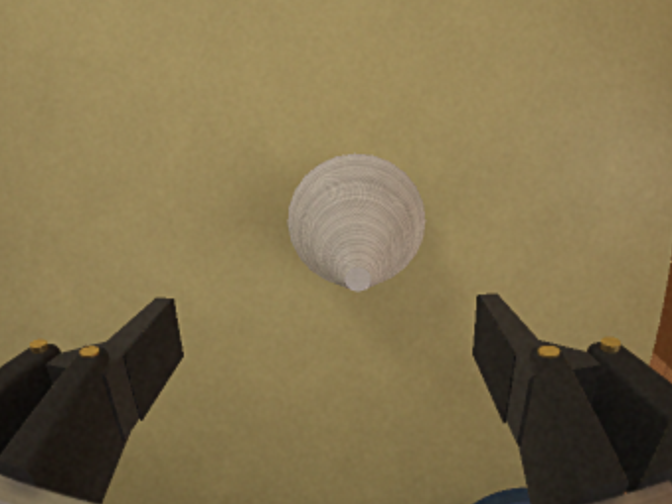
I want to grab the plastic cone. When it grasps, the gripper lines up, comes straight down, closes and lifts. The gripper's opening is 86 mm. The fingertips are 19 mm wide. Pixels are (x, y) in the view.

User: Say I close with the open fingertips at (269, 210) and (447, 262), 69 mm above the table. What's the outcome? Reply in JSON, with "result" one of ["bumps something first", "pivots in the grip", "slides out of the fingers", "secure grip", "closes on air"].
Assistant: {"result": "secure grip"}
